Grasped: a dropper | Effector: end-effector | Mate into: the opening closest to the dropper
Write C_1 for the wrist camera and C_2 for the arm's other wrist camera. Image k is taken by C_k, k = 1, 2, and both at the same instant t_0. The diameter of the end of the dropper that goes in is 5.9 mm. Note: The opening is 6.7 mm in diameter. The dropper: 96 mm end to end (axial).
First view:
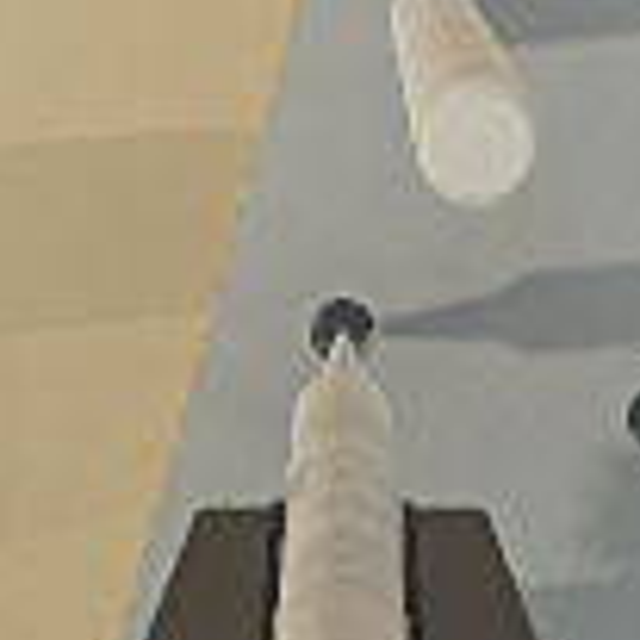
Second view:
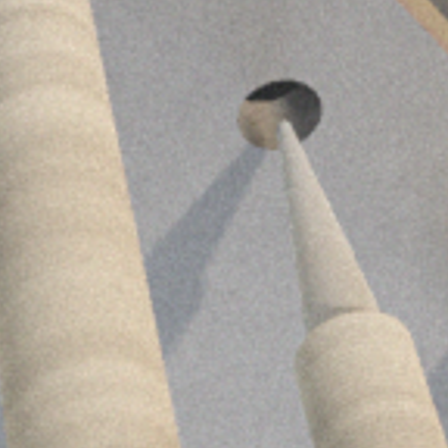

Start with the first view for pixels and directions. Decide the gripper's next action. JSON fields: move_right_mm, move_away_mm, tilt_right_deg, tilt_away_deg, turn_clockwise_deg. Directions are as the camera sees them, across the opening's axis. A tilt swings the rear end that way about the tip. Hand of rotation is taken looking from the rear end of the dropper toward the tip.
{"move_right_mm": 0.0, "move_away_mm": 0.0, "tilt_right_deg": 0, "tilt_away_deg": 0, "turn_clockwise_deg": 0}

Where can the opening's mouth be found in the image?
(343, 332)

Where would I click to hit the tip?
(343, 336)

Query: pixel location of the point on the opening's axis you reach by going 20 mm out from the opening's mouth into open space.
(342, 394)

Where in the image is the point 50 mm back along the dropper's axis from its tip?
(342, 528)

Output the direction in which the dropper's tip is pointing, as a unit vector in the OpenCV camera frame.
[-0.02, -0.02, 1.00]

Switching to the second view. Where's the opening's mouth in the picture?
(279, 115)

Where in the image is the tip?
(283, 127)

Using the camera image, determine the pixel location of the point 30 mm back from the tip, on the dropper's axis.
(367, 404)

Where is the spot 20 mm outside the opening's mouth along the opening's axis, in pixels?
(331, 288)

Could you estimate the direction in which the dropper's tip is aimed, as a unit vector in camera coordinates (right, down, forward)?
[-0.26, -0.50, 0.82]

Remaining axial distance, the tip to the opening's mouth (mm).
2 mm

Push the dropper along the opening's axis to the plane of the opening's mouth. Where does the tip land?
(279, 115)

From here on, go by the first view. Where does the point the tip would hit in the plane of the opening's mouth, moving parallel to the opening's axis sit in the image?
(343, 332)
